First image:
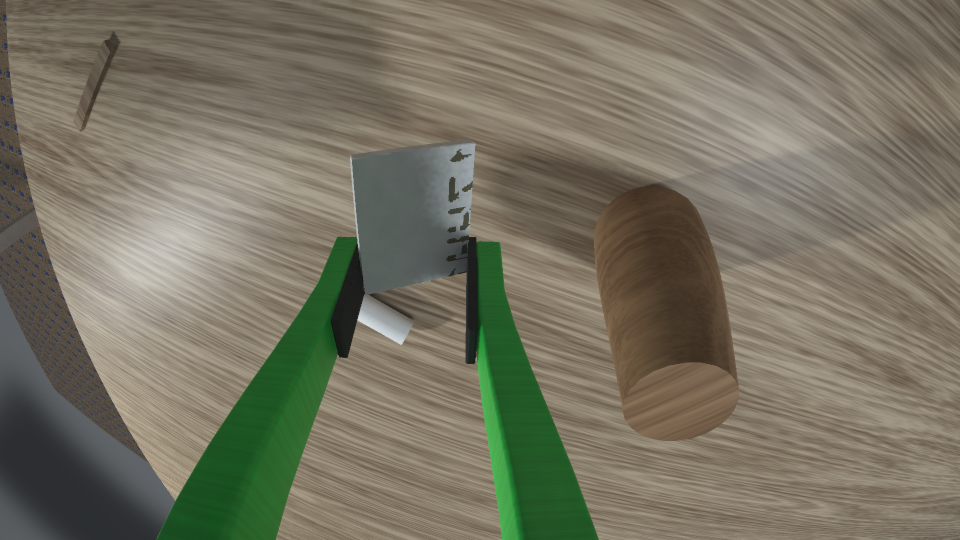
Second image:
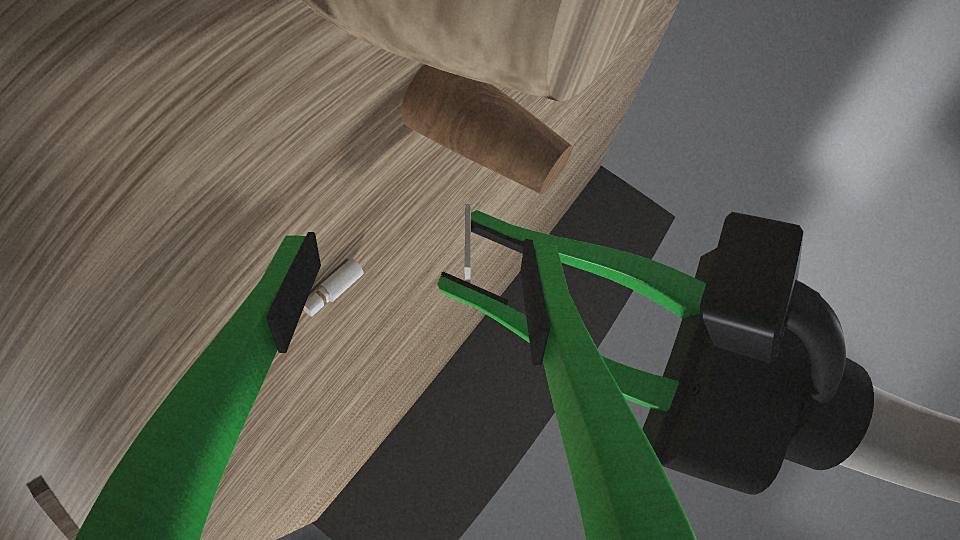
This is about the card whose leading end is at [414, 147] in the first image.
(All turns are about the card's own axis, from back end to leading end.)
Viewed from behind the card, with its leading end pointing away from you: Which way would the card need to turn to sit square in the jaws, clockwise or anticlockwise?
Anticlockwise
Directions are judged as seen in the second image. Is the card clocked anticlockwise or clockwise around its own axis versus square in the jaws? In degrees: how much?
Anticlockwise, 24°
